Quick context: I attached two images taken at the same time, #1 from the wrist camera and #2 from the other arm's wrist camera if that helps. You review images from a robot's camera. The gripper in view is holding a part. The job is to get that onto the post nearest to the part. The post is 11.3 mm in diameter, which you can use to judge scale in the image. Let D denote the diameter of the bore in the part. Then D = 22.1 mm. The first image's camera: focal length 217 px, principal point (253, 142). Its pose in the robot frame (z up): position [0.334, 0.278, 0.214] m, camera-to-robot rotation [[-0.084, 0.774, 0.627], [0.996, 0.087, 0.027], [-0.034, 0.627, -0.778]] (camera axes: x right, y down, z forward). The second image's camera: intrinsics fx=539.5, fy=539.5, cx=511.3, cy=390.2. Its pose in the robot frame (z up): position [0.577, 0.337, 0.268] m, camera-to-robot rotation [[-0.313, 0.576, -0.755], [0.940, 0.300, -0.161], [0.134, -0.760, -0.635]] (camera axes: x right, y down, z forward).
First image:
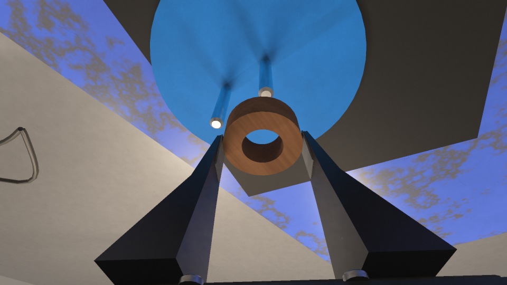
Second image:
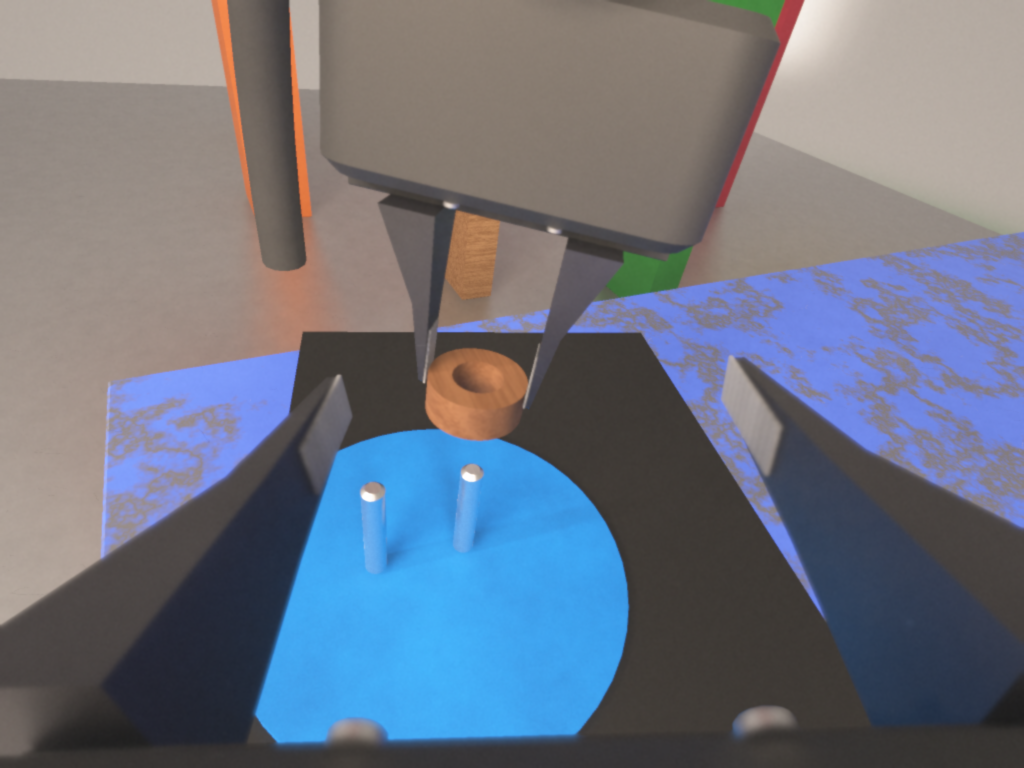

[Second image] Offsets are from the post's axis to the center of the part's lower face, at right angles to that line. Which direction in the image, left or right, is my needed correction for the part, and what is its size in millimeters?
Right, 3.0 mm
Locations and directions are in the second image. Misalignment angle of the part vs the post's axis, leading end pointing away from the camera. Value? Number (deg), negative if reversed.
-2
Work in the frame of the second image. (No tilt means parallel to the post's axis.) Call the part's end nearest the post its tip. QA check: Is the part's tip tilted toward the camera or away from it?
The tip is tilted 2° toward the camera.
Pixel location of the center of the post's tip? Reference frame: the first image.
(266, 95)
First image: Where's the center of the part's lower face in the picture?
(262, 129)
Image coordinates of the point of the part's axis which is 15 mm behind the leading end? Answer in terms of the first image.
(262, 144)
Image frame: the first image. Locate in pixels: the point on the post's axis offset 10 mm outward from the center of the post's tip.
(266, 101)
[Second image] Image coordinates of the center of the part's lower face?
(473, 407)
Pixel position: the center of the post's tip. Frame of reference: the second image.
(472, 469)
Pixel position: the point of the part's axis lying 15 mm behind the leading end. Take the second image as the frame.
(477, 380)
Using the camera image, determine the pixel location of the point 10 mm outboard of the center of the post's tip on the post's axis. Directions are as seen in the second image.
(474, 455)
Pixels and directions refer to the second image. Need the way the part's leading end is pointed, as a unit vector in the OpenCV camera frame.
[-0.16, 0.78, 0.61]
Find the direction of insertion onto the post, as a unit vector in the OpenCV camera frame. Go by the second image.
[-0.13, 0.76, 0.64]
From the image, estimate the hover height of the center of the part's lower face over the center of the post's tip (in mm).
41.0 mm
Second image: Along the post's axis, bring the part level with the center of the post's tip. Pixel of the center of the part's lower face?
(466, 470)
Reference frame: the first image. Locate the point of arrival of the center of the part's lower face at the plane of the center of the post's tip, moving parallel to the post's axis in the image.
(262, 97)
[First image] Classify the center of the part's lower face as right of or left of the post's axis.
left
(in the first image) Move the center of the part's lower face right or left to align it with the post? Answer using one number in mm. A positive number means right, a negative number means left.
2.8
